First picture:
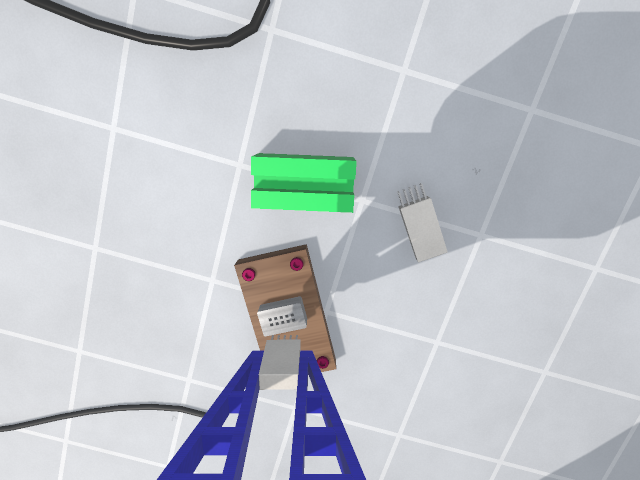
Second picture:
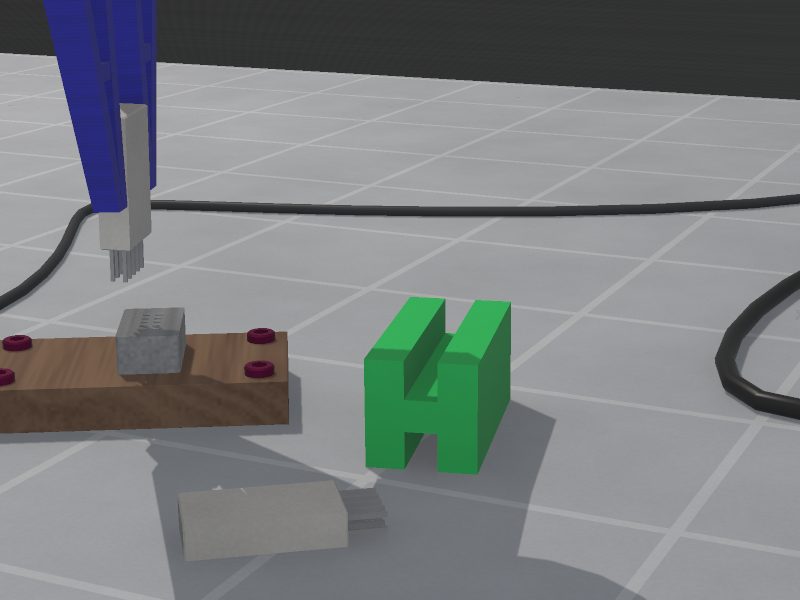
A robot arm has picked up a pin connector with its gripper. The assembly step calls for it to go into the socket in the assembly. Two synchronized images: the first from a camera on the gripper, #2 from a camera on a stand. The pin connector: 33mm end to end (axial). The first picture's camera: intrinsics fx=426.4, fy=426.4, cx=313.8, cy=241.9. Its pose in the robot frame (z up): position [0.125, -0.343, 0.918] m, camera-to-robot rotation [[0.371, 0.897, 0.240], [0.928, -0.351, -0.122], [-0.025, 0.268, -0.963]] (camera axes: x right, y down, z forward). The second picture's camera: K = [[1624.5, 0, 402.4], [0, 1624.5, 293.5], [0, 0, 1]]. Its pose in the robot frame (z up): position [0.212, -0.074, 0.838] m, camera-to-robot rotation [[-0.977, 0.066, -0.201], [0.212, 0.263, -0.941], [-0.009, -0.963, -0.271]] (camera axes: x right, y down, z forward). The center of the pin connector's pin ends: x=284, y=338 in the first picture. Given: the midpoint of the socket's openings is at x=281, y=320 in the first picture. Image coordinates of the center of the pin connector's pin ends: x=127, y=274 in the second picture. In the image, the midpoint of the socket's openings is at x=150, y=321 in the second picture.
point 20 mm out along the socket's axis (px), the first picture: x=277, y=342
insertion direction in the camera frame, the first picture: [0.03, -0.27, 0.96]
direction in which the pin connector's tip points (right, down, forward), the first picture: [0.00, -0.24, 0.97]
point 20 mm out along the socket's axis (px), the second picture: x=145, y=225
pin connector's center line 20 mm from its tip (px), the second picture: x=123, y=176
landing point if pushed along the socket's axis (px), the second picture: x=130, y=324
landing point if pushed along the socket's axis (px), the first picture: x=287, y=327
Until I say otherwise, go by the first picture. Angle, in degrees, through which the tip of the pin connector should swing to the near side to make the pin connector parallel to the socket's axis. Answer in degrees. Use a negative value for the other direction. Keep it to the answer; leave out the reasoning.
+2
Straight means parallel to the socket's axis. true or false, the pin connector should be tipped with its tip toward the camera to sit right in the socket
true
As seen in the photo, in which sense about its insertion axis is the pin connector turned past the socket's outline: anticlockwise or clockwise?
clockwise
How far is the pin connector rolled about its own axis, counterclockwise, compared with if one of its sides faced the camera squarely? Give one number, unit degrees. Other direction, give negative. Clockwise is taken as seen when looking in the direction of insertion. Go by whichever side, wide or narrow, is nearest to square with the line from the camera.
+9
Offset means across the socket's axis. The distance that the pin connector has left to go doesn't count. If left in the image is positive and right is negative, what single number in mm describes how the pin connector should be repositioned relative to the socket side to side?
+3 mm
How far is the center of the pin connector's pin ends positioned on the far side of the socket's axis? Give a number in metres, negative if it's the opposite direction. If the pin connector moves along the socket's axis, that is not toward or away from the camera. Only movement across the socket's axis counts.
+0.003
